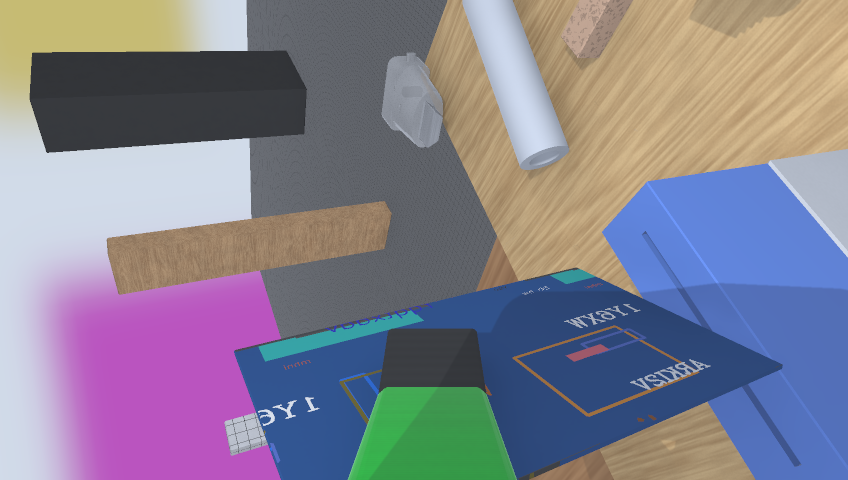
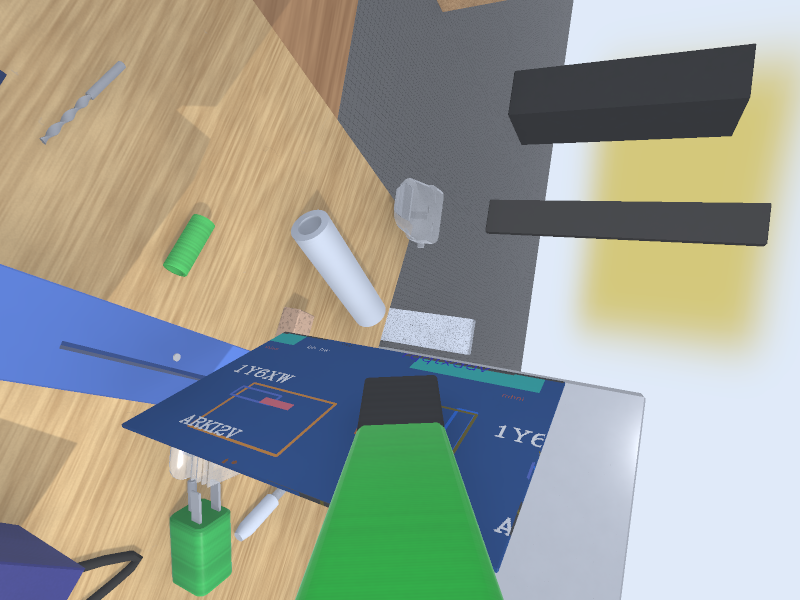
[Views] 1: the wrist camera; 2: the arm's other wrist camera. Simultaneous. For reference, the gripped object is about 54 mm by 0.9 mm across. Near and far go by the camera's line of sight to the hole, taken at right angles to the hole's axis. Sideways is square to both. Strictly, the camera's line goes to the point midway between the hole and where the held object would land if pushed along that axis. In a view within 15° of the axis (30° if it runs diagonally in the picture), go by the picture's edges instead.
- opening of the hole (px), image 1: (712, 336)
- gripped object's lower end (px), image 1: (660, 308)
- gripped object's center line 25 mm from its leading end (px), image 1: (573, 335)
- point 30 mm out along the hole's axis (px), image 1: (605, 373)
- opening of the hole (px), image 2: (171, 370)
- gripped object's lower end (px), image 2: (217, 370)
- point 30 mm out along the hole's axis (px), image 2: (258, 394)
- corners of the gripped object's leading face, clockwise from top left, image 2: (126, 420), (281, 333), (282, 335), (127, 423)
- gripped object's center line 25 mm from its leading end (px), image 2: (288, 388)
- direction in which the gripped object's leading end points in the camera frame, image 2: [-0.88, -0.11, 0.46]
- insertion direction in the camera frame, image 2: [-0.89, -0.11, 0.44]
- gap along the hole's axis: 5.3 mm
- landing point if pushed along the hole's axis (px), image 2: (204, 367)
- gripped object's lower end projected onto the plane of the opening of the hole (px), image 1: (677, 303)
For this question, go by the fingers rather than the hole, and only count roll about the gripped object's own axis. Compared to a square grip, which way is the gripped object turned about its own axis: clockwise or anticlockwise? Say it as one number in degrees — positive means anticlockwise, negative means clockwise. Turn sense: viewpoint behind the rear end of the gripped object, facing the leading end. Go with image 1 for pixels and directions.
1
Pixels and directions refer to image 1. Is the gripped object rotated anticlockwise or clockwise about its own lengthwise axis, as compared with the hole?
anticlockwise
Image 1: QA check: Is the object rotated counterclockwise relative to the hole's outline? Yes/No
Yes
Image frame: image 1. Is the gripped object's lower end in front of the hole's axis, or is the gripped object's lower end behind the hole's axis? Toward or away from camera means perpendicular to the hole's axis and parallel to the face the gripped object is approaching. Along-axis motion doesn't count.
behind
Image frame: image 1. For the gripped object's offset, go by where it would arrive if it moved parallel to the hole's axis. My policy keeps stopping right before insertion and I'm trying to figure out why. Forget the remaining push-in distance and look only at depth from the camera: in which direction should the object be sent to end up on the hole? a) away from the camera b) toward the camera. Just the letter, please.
b
